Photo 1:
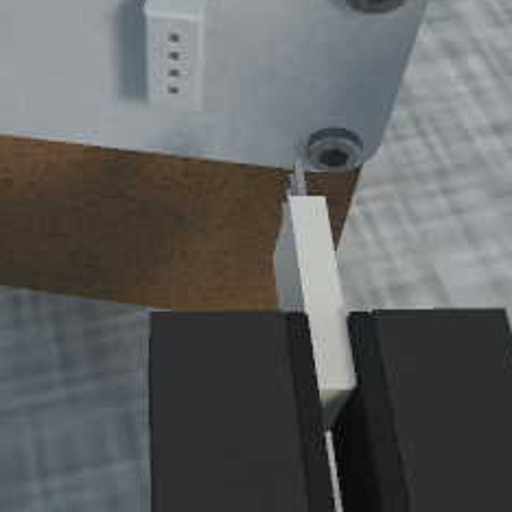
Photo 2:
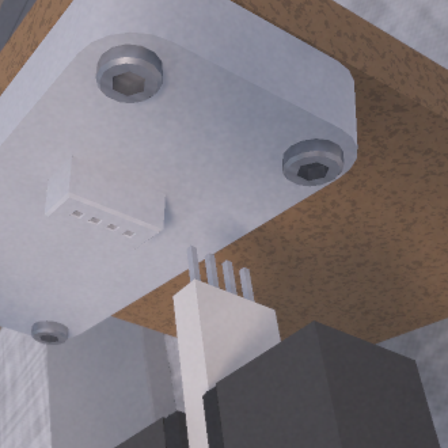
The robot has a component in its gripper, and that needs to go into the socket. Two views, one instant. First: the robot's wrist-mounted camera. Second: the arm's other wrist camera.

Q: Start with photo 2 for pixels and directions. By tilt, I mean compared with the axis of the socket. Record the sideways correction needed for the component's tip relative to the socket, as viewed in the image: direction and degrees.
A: Right, 7.1°

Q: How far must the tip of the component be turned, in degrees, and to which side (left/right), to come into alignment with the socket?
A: 7.1 degrees, right

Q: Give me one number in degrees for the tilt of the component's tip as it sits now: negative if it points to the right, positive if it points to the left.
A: +7.1°

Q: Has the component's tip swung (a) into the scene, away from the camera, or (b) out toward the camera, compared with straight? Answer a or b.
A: a

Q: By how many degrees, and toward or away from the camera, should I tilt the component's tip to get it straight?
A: 8.9 degrees, toward the camera.

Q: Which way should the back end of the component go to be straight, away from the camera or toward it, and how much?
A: Away from the camera, 8.9 degrees.

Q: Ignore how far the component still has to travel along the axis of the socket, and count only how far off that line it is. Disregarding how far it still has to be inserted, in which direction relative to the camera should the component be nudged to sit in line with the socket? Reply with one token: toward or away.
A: away

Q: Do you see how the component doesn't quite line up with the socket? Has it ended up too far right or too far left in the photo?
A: It's ended up too far right.

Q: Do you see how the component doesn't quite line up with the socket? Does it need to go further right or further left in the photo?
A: It needs to go further left.

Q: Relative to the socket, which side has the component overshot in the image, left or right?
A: Right
